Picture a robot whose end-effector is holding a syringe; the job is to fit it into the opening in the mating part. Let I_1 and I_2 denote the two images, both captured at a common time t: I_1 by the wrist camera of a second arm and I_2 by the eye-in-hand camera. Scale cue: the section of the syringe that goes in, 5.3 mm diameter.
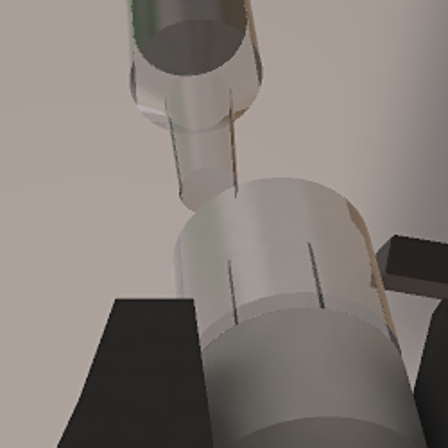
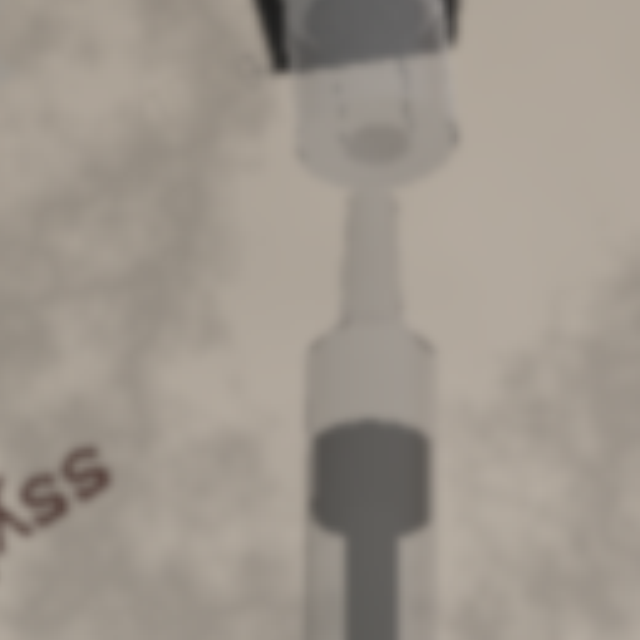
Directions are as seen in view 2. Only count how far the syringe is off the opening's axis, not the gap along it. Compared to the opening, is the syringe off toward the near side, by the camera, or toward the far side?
Toward the near side, 3.8 mm.
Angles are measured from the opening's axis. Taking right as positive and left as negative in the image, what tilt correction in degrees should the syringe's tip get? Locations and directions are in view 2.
-5°
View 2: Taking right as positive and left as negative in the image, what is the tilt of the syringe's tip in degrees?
5°
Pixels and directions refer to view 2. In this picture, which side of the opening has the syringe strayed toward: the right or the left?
It has strayed toward the left.
